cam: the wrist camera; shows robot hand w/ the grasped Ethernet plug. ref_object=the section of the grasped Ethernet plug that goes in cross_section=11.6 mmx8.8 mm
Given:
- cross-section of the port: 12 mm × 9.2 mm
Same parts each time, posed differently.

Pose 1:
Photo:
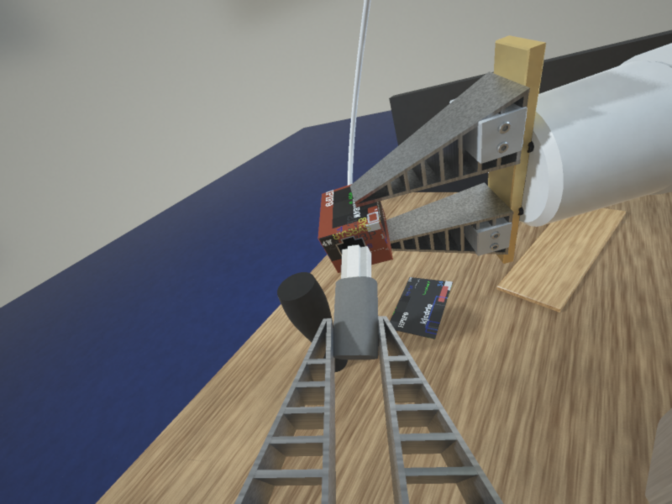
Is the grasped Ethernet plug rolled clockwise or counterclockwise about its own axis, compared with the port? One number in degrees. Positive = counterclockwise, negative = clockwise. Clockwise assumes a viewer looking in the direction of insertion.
-2
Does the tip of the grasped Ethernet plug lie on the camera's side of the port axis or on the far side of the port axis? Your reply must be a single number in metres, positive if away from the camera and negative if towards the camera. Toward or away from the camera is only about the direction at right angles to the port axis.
-0.001
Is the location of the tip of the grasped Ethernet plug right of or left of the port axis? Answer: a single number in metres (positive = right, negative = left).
0.002
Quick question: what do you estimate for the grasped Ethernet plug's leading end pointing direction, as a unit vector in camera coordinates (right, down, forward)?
[0.05, -0.88, 0.47]

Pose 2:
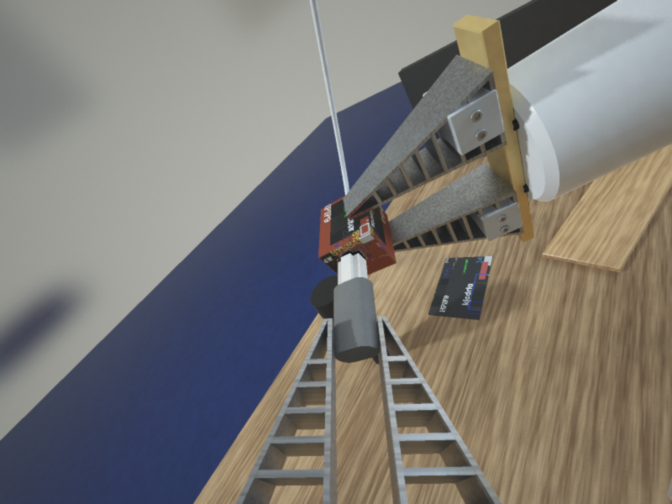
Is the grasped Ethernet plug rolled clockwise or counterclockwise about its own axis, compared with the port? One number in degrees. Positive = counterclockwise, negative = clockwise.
0
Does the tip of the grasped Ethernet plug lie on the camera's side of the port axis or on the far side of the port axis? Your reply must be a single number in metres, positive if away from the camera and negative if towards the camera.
0.000
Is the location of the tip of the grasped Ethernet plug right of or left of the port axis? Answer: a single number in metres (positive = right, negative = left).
0.000
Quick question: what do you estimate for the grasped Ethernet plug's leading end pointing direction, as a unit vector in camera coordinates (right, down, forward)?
[0.00, -0.73, 0.68]

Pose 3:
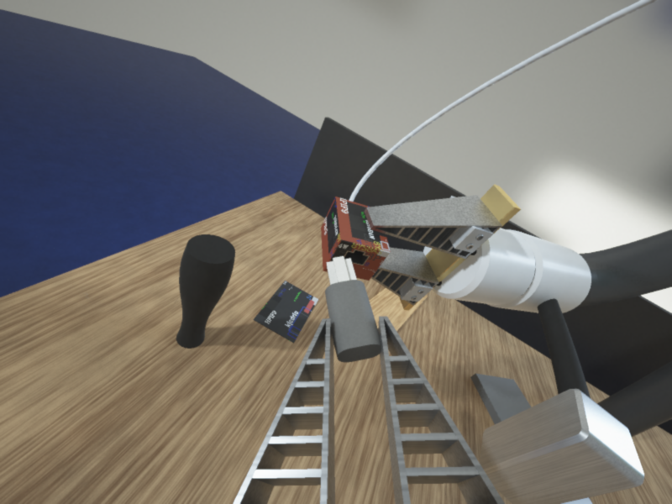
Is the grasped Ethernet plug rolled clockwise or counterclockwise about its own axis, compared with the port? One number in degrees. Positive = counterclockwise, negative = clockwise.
26
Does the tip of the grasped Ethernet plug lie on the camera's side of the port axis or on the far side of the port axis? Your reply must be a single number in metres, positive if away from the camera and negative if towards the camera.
-0.010
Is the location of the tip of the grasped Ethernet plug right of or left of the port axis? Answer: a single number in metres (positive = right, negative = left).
-0.009
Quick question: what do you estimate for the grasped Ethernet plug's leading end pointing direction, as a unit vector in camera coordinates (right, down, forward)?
[-0.16, -0.69, 0.71]

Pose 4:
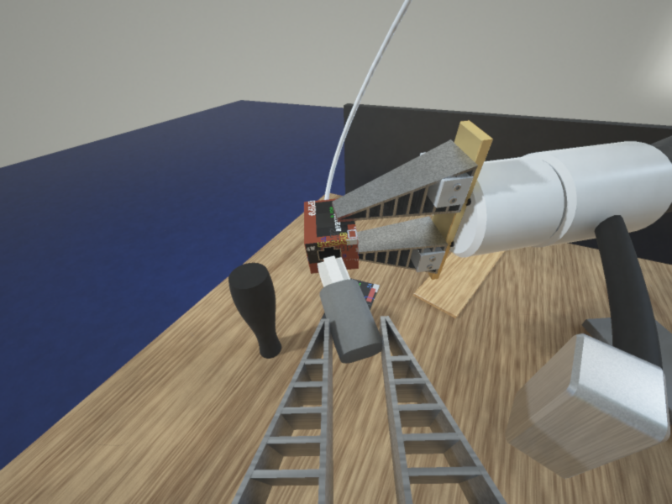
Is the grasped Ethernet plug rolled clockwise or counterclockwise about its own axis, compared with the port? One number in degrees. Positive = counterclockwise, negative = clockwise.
-1
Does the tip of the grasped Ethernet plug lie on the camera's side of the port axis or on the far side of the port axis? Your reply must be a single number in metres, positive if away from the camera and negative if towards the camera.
-0.013
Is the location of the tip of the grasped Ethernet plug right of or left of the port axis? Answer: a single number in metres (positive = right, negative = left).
0.000
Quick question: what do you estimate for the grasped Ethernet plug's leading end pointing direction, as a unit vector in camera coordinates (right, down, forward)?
[-0.28, -0.69, 0.67]

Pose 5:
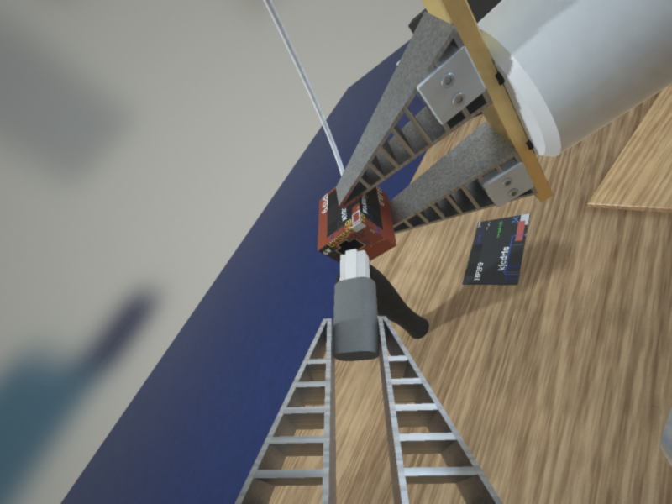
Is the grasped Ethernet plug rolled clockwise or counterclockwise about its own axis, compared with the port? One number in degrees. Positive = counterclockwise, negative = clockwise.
-24
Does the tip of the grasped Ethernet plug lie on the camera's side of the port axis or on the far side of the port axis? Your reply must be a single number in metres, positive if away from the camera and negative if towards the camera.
-0.001
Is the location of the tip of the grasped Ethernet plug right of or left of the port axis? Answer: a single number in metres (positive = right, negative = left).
0.002
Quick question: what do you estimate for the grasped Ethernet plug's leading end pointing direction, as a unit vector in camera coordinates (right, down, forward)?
[0.03, -0.81, 0.59]

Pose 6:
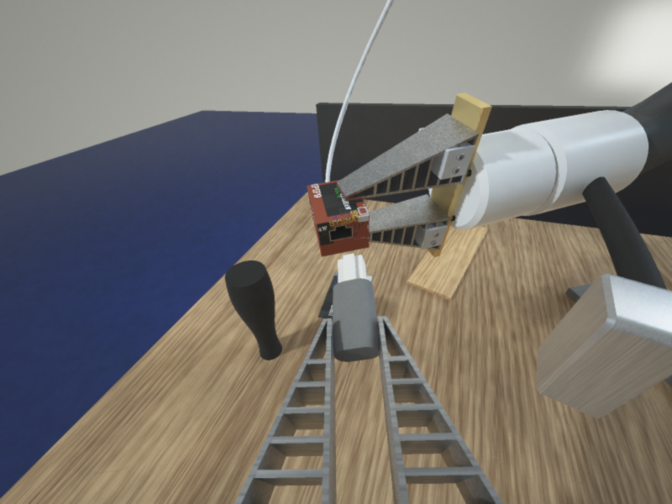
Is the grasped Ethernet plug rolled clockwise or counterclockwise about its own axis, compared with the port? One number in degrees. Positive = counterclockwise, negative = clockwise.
14
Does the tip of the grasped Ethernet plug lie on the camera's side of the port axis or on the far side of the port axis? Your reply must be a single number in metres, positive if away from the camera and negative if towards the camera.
-0.004
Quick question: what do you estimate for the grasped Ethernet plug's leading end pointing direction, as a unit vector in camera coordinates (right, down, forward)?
[-0.01, -0.73, 0.68]

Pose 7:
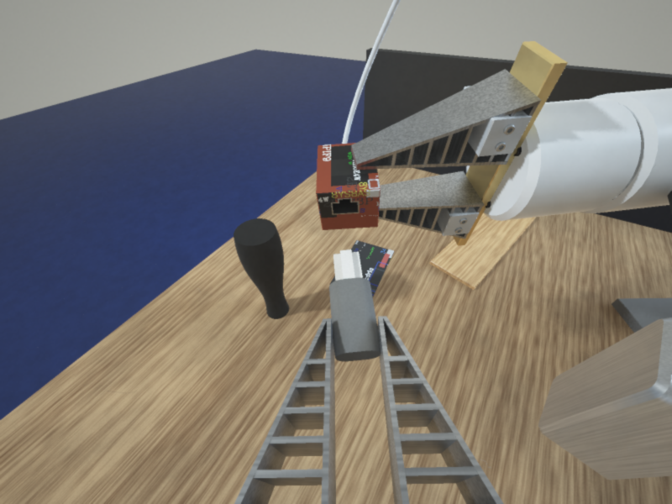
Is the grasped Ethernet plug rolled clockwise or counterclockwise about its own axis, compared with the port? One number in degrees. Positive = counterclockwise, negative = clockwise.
0
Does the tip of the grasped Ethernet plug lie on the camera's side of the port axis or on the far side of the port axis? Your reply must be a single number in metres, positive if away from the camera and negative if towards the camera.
0.012
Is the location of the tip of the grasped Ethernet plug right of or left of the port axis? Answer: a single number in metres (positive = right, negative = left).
-0.001
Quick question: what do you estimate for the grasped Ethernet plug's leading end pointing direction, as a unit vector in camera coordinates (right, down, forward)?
[-0.08, -0.80, 0.59]

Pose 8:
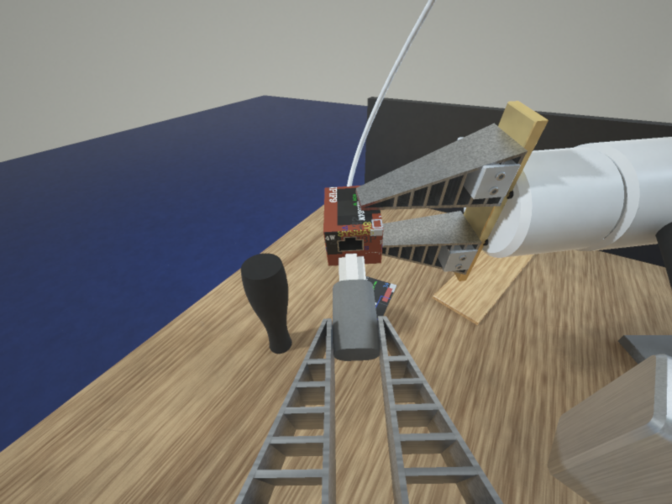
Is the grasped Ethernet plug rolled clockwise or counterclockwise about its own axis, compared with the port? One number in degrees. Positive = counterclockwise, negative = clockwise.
0
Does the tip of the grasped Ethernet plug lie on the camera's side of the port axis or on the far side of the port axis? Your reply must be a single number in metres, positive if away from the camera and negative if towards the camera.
0.000
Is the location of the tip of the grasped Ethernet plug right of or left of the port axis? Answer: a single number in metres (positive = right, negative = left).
0.000
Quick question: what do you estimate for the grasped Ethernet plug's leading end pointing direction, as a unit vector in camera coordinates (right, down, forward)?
[-0.01, -0.73, 0.68]
